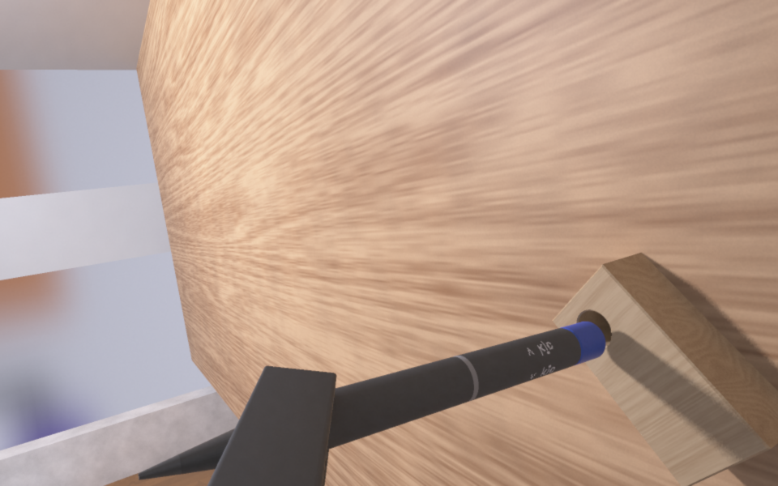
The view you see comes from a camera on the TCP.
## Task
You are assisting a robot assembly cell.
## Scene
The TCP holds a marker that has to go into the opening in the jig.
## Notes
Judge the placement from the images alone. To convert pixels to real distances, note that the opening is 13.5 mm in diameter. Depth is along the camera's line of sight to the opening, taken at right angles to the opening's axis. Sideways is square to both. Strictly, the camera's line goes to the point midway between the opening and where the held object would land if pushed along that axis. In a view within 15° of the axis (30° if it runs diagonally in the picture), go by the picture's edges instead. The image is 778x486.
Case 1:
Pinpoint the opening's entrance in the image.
x=593, y=329

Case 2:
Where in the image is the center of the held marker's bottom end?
x=590, y=339

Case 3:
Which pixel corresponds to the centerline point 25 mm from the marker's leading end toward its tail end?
x=540, y=354

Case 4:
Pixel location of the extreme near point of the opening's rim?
x=607, y=323

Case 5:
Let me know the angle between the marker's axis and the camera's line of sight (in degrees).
38.1 degrees

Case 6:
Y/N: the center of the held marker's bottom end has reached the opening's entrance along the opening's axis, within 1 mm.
no

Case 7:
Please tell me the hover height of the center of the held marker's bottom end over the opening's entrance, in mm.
6.8 mm

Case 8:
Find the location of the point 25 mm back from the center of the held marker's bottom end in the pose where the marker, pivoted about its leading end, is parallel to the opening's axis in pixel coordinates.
x=539, y=360

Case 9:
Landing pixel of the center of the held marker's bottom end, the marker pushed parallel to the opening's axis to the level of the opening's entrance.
x=603, y=334

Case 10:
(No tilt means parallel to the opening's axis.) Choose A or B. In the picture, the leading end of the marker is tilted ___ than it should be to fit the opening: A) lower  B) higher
A

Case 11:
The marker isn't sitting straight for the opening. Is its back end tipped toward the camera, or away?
Toward

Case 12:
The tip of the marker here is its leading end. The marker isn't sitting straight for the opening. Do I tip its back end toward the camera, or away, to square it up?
Away

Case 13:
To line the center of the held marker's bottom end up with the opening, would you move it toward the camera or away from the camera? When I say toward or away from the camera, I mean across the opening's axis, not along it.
away

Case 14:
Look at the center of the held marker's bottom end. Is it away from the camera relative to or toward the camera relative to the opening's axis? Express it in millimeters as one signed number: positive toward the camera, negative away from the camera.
2.8

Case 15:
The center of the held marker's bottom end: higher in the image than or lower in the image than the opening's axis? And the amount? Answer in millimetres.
lower, 2.6 mm

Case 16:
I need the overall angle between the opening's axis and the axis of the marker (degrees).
5.5 degrees
